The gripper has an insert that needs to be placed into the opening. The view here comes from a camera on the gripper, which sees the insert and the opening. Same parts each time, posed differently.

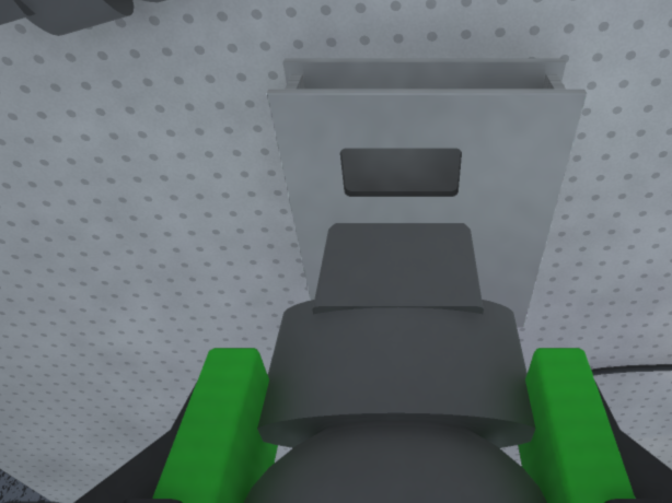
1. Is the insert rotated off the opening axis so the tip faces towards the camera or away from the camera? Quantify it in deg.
0°

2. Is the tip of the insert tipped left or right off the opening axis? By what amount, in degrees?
0°

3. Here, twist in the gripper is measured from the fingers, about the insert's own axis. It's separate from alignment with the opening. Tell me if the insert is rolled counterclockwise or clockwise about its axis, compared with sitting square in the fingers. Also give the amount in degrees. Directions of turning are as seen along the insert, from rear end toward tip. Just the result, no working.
0°

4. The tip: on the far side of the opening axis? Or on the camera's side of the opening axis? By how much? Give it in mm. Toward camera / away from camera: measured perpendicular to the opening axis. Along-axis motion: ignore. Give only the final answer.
0 mm

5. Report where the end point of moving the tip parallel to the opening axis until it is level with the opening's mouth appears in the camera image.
(401, 173)

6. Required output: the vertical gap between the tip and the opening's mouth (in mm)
24

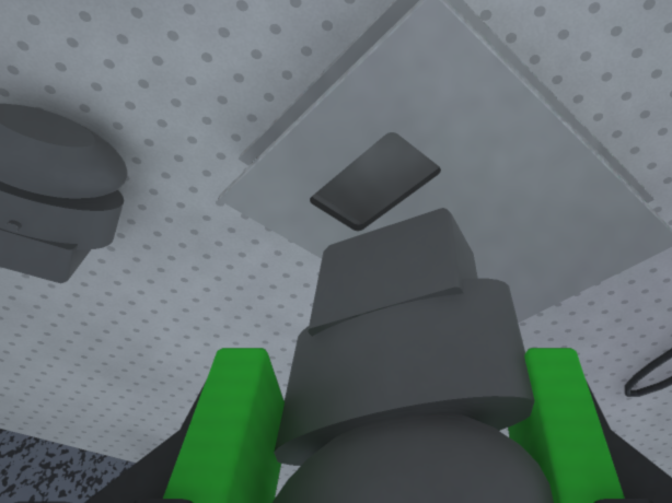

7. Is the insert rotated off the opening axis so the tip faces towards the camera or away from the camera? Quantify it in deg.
2° away

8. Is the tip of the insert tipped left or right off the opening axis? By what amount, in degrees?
1° left

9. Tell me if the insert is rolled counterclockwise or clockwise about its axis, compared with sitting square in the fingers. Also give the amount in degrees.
24° counterclockwise

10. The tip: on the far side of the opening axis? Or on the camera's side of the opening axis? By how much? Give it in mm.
4 mm to the far side

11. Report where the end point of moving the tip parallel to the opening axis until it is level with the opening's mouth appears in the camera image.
(399, 197)

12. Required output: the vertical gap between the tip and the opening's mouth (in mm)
16

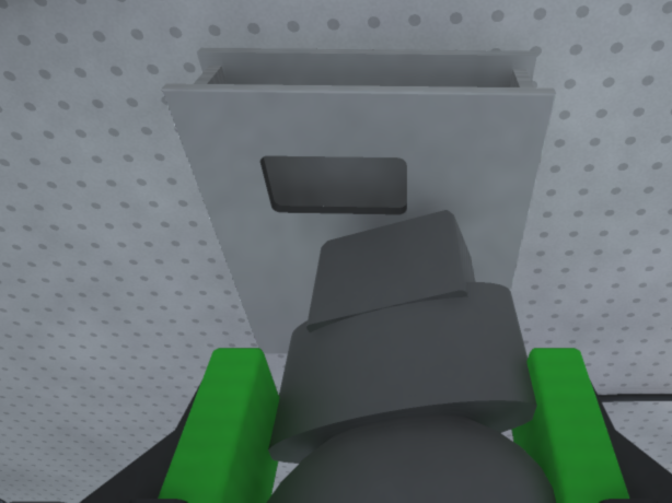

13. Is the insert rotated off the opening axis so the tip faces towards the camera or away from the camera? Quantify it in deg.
2° away

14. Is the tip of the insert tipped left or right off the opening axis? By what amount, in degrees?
2° left

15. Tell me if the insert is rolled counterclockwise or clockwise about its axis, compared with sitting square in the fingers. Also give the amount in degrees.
19° counterclockwise

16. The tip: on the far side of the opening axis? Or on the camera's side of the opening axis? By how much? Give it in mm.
9 mm to the far side

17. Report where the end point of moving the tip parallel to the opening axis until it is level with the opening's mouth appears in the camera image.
(398, 220)

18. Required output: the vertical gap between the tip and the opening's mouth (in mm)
8

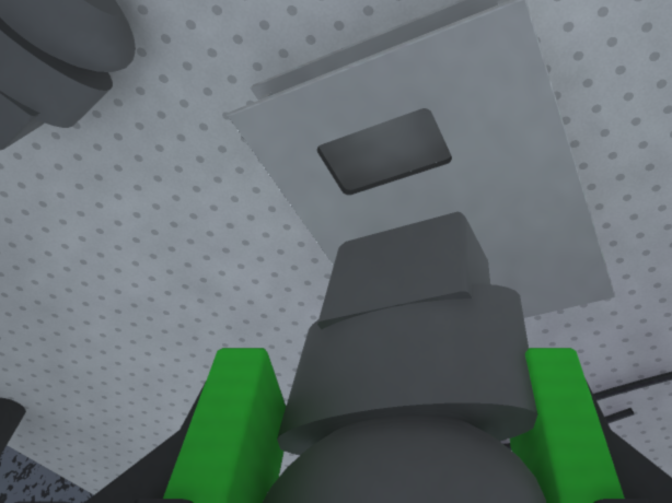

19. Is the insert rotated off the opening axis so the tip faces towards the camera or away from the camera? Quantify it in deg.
3° towards

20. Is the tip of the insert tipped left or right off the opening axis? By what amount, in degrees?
2° right

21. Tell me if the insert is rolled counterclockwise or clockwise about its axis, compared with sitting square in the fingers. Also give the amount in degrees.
25° counterclockwise

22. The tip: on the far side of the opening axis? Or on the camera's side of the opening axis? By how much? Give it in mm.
10 mm to the far side

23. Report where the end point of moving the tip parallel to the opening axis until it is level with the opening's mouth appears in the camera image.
(415, 188)

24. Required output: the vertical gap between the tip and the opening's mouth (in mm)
22

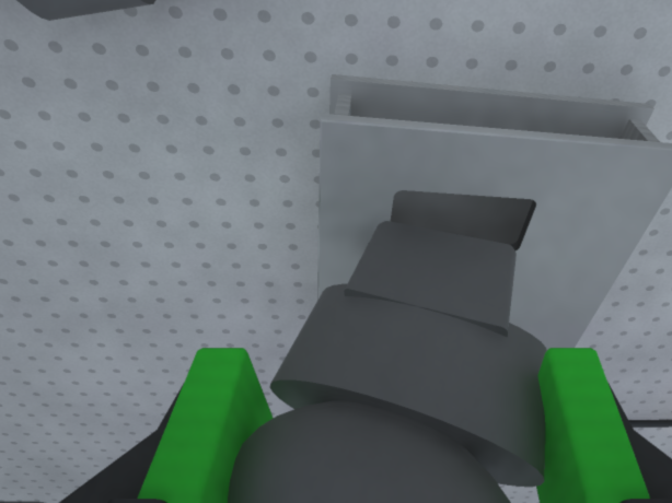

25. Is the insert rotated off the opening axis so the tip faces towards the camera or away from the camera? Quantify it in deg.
7° away

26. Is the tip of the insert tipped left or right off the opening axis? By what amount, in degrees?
18° right

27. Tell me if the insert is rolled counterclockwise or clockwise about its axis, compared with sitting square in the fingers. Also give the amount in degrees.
2° counterclockwise

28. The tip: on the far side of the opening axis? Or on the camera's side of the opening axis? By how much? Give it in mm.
4 mm to the far side

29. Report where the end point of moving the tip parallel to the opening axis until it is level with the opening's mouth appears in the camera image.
(442, 238)

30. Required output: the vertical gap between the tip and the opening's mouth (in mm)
5

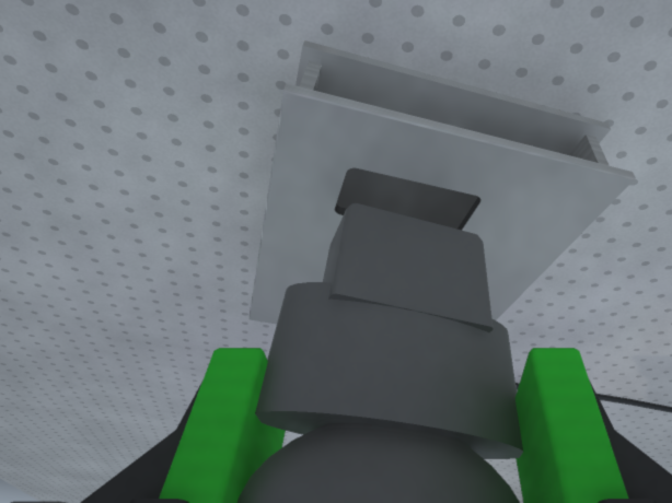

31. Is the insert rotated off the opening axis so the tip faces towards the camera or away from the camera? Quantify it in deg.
0°

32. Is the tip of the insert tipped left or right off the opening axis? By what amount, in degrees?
0°

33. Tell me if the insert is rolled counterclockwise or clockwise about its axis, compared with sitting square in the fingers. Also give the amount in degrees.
20° clockwise

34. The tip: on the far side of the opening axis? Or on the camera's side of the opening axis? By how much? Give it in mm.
0 mm

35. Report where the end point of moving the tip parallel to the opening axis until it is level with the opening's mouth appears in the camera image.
(407, 204)

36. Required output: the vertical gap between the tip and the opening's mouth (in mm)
9

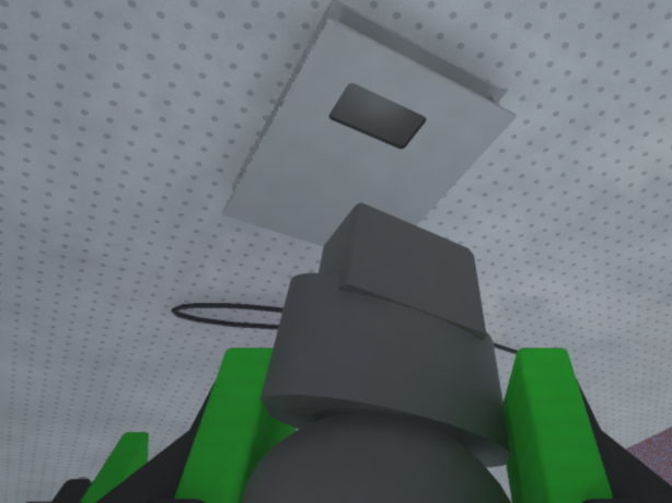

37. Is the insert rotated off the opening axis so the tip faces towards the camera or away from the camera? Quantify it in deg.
2° away

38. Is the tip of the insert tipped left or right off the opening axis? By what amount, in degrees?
4° right

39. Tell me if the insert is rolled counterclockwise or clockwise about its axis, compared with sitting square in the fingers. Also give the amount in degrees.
32° clockwise

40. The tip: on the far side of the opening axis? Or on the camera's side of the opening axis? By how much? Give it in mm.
12 mm to the camera's side

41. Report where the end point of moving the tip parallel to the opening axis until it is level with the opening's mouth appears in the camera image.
(390, 91)

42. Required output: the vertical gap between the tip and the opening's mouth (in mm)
65

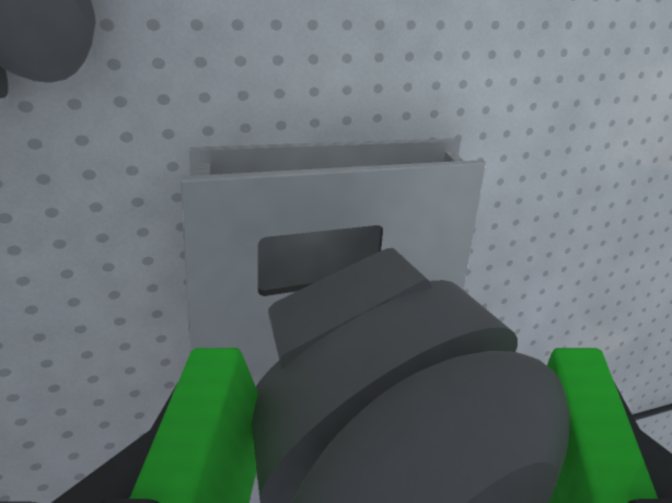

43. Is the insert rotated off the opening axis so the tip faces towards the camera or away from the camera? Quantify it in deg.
14° away

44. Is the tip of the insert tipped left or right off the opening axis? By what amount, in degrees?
8° left

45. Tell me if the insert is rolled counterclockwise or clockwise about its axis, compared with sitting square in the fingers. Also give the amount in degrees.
16° counterclockwise

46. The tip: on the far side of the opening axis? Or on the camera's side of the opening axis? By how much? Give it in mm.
0 mm

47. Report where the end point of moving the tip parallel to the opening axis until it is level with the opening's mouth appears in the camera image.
(330, 258)

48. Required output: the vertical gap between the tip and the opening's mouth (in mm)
17
